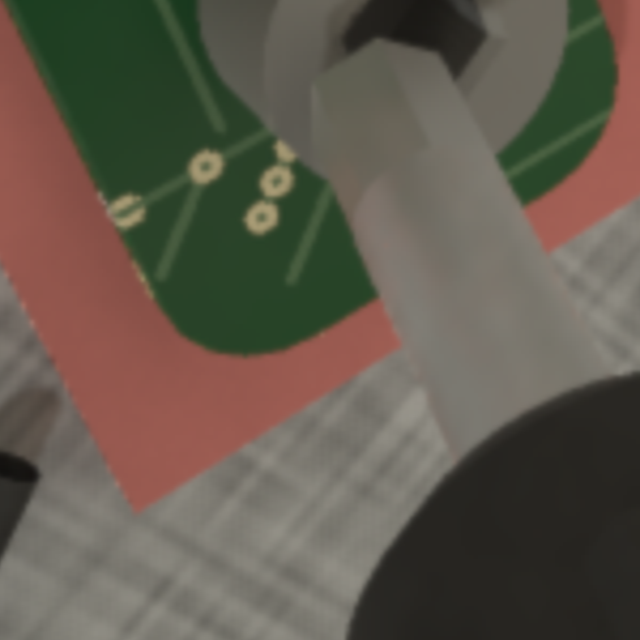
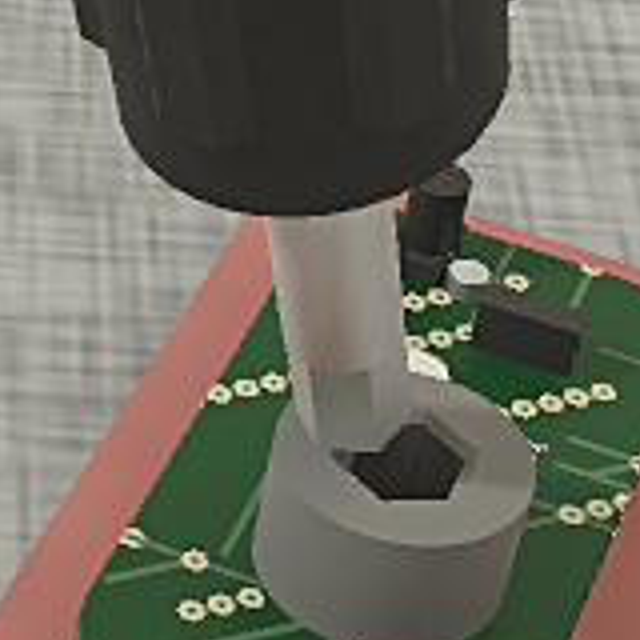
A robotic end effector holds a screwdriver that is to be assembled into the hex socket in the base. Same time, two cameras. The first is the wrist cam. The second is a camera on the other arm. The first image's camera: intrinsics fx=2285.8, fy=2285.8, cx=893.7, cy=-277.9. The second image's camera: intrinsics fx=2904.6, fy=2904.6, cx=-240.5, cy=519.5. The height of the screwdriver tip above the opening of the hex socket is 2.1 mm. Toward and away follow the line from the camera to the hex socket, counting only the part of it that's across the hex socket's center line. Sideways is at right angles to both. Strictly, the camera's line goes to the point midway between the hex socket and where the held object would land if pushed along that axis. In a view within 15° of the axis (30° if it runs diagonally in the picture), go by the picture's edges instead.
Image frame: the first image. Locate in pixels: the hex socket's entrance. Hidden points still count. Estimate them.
(422, 41)
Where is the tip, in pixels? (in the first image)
(372, 90)
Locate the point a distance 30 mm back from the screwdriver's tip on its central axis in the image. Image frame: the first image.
(567, 487)
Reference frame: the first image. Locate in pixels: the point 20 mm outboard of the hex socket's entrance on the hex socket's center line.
(581, 171)
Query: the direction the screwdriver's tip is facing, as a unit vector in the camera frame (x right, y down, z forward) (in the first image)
[-0.47, -0.50, 0.72]
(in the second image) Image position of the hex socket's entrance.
(405, 454)
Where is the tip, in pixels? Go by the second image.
(355, 415)
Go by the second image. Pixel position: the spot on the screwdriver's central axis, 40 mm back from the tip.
(303, 15)
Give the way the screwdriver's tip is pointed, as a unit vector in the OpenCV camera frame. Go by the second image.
[0.24, 0.59, 0.77]
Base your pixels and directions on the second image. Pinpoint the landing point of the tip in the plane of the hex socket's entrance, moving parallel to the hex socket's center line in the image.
(350, 436)
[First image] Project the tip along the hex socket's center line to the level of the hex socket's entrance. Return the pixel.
(358, 78)
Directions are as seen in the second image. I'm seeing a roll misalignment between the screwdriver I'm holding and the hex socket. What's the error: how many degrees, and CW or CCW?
16° CW
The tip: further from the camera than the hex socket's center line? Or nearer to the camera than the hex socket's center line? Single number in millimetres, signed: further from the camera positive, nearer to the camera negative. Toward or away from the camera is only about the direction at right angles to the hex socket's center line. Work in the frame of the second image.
1
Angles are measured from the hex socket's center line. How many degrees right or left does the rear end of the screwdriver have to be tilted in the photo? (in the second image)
12° right.
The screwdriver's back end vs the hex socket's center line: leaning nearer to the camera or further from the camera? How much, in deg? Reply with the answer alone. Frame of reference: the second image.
Nearer, 13°
